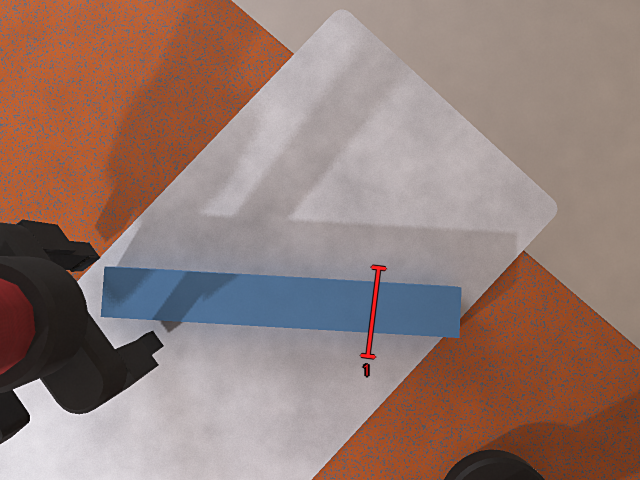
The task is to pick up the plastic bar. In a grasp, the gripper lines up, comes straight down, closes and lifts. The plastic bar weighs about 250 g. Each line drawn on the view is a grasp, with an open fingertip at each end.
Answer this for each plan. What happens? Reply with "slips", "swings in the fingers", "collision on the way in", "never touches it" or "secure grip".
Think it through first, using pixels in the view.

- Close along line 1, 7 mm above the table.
Open fingertips: (367, 356) and (378, 267)
Way in: clear.
The fingers overlap it by 19 mm from their tips.
Width at the pads: 39 mm
Once gripped, the pads press on it head-on.
Weight: about 250 g
Center of mass: (282, 301), 74 mm horizontally from the middle of where it's gripped
The pads can hold that.
Answer: secure grip
